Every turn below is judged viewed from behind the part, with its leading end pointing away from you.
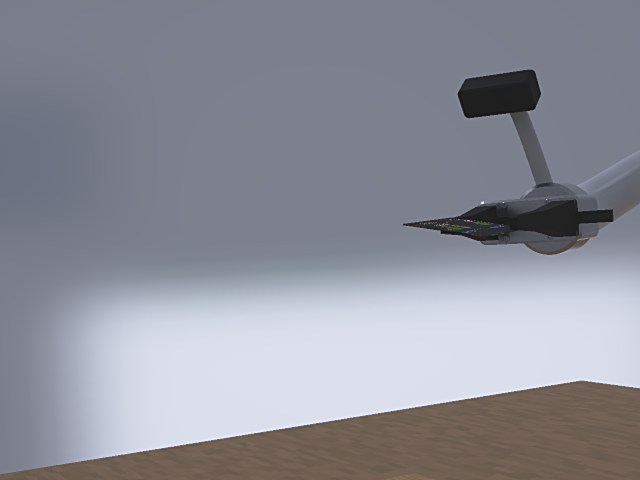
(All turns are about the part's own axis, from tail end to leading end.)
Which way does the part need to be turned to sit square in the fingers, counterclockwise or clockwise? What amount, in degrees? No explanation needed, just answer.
clockwise, 11 degrees
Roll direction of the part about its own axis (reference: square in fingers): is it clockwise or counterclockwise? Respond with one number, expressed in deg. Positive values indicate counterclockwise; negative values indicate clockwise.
11
